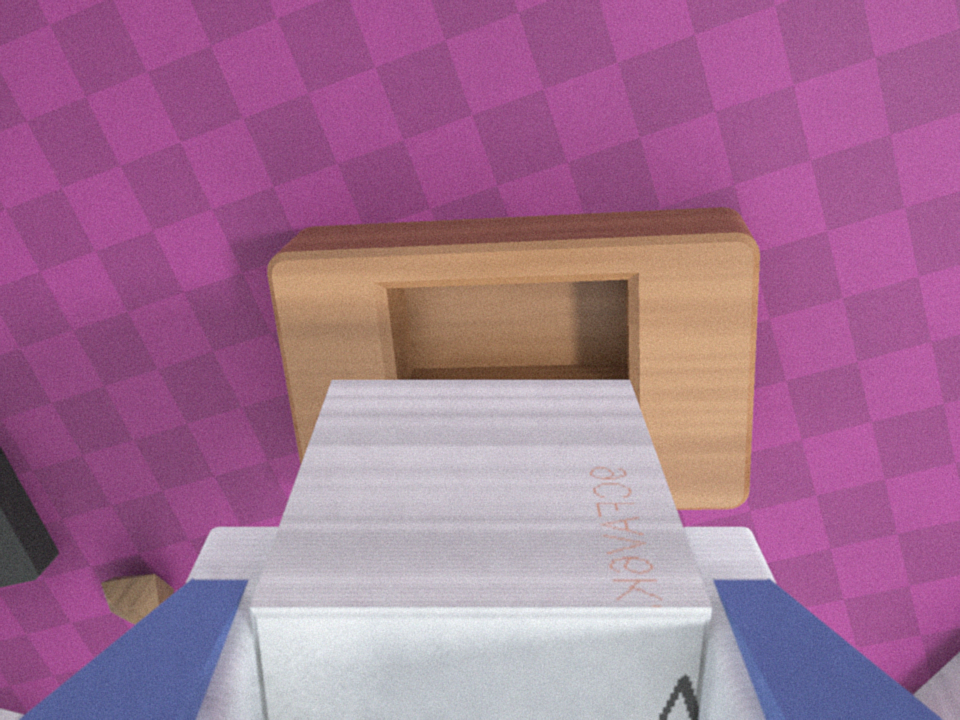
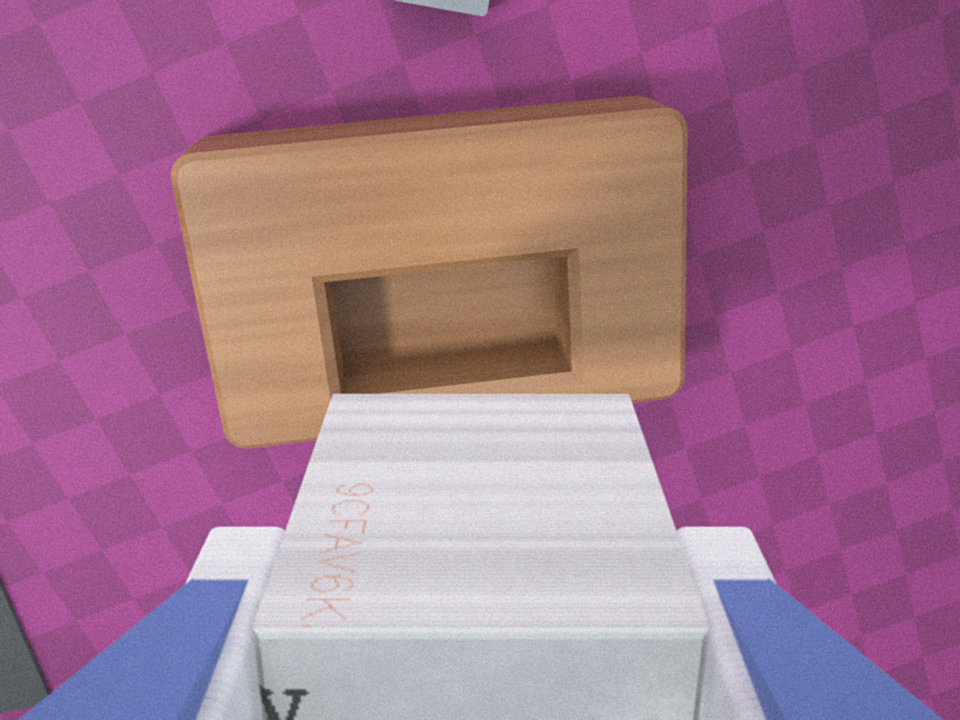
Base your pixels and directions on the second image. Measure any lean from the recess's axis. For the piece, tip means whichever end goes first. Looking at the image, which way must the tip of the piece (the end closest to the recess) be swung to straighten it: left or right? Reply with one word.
left
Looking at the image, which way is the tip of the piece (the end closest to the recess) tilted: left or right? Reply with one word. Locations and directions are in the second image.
right
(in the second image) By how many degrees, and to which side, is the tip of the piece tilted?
6° to the right
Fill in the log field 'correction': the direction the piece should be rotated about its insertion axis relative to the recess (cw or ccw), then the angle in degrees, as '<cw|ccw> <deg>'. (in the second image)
ccw 4
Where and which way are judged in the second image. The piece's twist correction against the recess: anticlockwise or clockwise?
The twist correction is anticlockwise.
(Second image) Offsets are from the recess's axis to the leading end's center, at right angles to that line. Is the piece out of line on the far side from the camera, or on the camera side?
On the far side from the camera, 3.1 mm.
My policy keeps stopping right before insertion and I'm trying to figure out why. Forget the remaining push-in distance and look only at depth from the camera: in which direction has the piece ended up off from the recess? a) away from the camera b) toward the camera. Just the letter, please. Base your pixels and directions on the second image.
a
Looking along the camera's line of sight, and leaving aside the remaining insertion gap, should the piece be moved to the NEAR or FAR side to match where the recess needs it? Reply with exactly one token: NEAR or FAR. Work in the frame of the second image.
NEAR
